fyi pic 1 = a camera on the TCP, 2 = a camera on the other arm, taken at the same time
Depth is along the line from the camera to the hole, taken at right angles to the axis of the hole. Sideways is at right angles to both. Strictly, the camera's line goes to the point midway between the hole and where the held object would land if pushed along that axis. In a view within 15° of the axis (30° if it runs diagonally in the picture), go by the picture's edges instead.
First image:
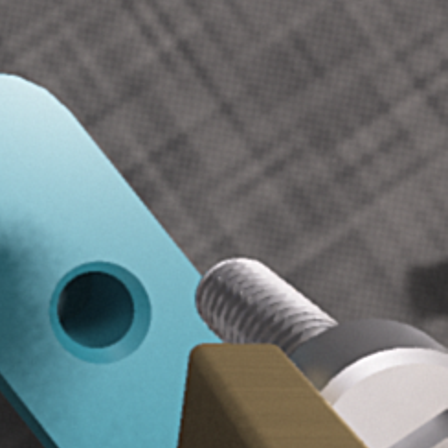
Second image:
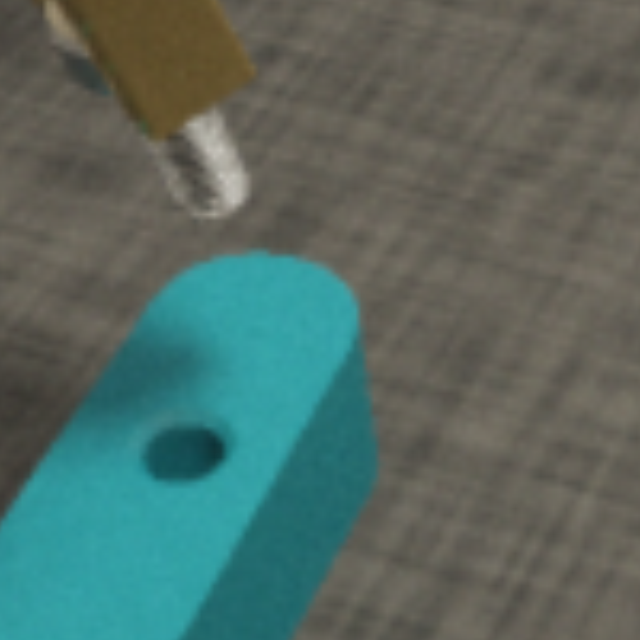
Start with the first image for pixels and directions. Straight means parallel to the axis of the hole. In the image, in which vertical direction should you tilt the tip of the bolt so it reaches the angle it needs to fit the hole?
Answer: Down

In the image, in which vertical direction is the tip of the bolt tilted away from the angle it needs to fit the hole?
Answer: Up

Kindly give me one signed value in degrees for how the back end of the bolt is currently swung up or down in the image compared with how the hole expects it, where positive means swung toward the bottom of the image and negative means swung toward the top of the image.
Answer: +9.8°

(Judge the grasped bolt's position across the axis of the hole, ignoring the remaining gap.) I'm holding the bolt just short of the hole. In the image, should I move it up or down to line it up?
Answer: down

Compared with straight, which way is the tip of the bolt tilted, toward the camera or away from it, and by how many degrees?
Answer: Toward the camera, 5.6°

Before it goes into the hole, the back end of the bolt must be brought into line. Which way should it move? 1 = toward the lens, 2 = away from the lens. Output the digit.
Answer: 1

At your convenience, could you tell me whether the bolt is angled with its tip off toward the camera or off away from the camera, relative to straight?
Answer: Toward
